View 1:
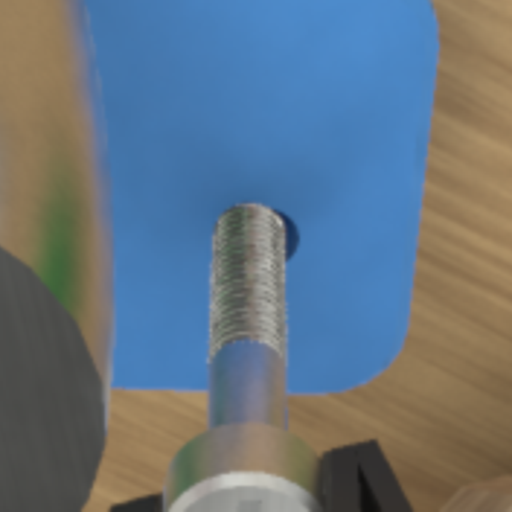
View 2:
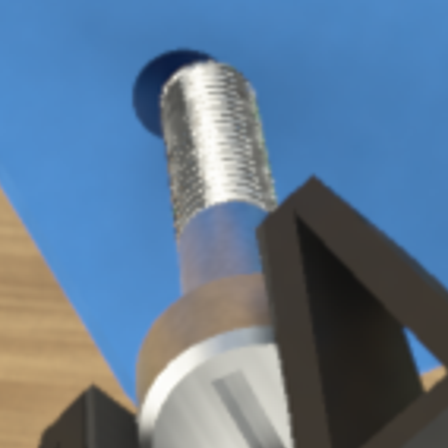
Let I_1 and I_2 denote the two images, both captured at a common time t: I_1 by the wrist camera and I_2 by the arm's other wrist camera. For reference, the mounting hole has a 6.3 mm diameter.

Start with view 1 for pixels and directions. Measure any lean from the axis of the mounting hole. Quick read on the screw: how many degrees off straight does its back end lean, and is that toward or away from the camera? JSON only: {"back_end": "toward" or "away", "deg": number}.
{"back_end": "toward", "deg": 2}
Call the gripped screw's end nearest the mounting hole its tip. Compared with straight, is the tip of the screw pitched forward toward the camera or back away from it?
The tip is pitched back away from the camera.
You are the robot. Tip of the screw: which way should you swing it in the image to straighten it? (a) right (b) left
b
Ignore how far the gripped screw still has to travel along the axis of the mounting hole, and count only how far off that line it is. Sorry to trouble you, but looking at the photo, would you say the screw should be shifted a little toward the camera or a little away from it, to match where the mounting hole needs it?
away
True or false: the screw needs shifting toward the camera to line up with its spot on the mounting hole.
False
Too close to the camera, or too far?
Too close.
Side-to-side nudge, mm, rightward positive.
1.1 mm
